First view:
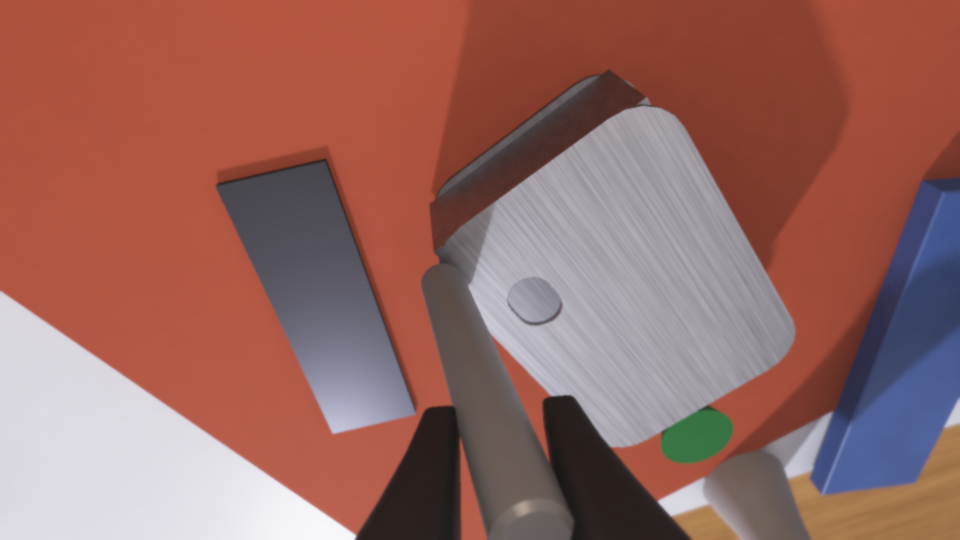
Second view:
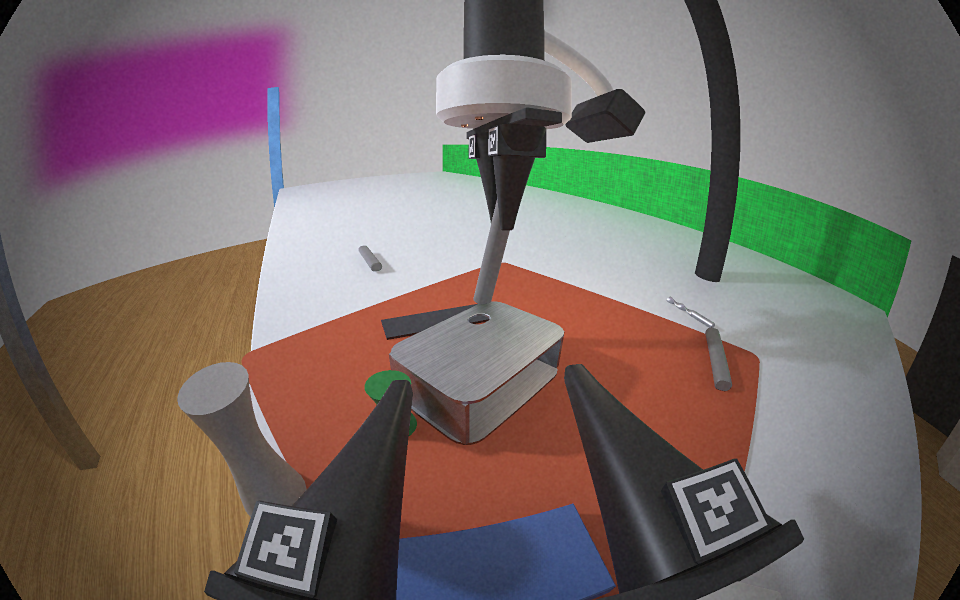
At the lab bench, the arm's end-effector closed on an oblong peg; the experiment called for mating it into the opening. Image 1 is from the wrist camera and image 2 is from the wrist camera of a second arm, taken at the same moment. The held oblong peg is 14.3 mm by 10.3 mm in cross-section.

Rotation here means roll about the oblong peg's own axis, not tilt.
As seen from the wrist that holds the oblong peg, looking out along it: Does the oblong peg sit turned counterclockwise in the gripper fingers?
yes

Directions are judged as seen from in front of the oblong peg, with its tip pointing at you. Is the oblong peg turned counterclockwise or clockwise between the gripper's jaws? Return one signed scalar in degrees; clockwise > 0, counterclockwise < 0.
23

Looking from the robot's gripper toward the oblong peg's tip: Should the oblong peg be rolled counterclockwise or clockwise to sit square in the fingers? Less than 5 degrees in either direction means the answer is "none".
clockwise

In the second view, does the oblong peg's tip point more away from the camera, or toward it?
away

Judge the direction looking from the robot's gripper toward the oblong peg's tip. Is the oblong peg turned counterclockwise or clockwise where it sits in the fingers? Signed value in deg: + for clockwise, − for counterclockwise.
-23
